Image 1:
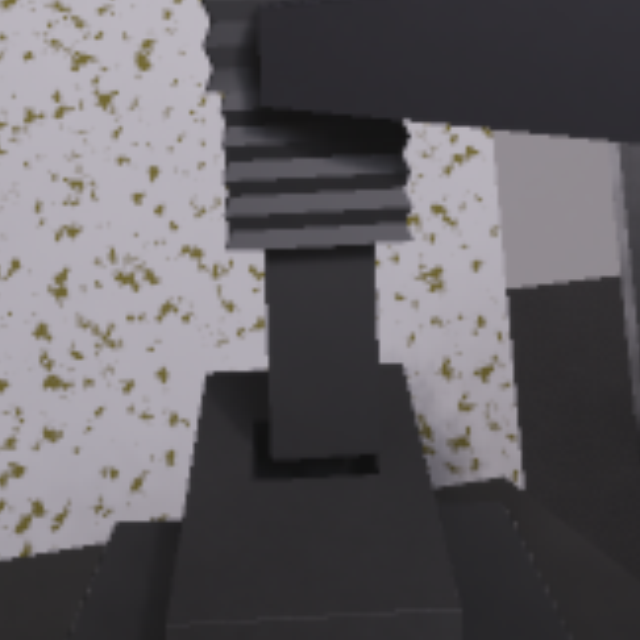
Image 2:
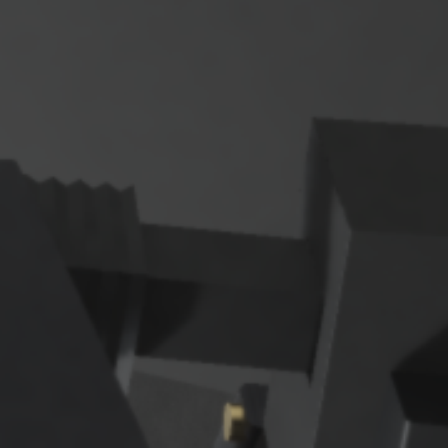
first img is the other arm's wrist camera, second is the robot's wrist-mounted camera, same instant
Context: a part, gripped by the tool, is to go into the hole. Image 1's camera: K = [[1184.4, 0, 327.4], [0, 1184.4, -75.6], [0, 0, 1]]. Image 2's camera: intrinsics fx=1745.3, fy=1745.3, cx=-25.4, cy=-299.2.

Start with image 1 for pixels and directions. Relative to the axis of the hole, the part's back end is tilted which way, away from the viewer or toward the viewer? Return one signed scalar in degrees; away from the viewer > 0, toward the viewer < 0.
+2
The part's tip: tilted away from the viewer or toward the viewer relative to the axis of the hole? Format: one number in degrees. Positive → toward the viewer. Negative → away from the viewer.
+2
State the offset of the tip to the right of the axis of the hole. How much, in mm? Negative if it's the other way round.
+1.0
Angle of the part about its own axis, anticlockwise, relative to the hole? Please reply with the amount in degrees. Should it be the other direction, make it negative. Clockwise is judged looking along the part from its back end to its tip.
+1
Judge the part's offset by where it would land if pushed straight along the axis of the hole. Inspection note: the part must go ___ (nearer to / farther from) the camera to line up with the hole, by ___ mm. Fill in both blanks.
Nearer to, 1.4 mm
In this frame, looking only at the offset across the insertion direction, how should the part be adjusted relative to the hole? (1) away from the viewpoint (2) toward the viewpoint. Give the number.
2
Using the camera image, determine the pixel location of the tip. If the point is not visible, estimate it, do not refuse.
(324,434)
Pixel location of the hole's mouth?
(313,446)
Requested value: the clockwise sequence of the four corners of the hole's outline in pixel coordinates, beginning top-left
(253,421), (370,415), (379,474), (250,481)
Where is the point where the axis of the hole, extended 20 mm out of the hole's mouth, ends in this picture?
(304,217)
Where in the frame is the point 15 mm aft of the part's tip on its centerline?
(317,263)
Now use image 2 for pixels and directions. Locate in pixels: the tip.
(308,305)
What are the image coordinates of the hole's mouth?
(308,310)
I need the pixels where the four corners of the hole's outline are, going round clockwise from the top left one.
(306,236), (325,300), (310,388), (292,319)
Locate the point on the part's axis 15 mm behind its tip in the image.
(163,290)
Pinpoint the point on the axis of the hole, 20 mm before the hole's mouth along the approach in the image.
(115,297)
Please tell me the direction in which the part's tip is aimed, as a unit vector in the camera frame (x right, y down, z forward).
[0.99, 0.11, 0.04]
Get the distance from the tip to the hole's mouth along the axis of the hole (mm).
0.3
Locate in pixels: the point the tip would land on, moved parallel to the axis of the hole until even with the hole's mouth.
(311,305)
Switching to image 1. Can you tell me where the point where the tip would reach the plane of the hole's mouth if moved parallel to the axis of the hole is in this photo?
(324,438)
